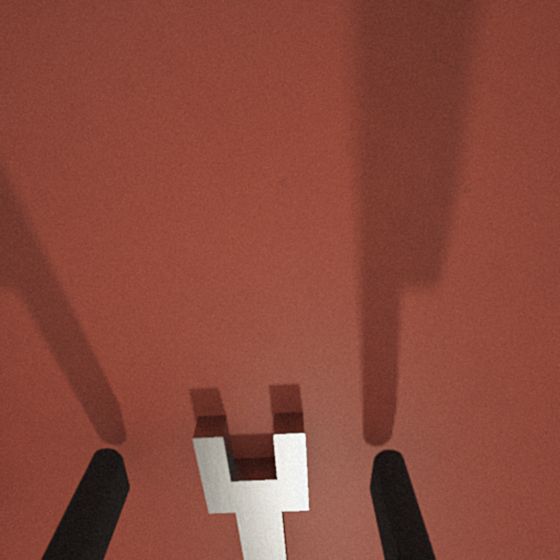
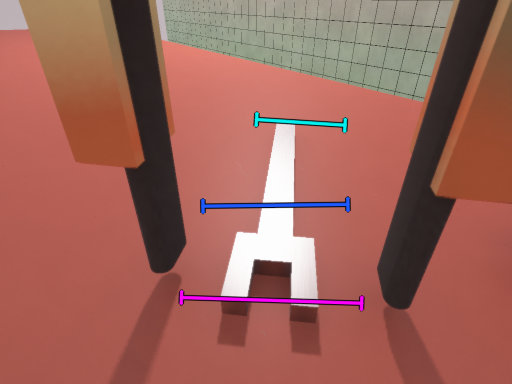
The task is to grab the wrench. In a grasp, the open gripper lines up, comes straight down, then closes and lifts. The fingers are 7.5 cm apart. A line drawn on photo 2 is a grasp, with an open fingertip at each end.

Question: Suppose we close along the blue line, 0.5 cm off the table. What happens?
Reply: It's held firmly, and lifts cleanly.
